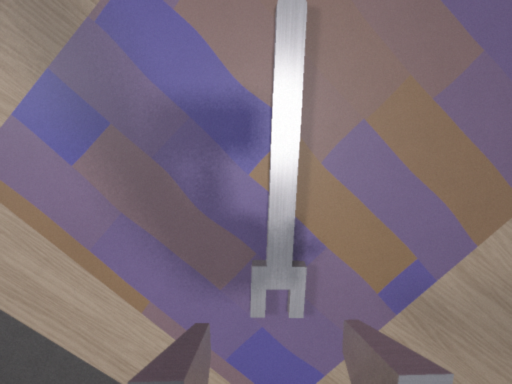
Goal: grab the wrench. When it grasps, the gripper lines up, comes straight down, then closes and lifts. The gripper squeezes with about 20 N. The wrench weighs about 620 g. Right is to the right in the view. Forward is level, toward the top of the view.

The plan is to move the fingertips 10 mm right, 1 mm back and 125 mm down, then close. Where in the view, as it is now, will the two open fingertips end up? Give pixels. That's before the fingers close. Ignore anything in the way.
(241, 236) and (310, 235)

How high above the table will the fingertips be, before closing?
12 mm

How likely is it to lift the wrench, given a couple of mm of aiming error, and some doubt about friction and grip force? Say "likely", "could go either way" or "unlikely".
could go either way

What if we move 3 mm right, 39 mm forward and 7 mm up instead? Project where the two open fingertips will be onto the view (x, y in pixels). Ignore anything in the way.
(213, 262) and (362, 259)

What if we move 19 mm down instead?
(215, 311) and (331, 309)

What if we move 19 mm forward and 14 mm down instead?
(213, 282) and (336, 279)

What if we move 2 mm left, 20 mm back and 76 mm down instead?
(222, 288) and (305, 286)

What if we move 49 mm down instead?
(221, 281) and (318, 279)

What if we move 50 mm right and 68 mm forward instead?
(333, 184) and (480, 182)

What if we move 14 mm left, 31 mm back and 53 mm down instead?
(200, 323) and (292, 321)

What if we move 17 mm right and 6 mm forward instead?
(250, 326) and (383, 323)
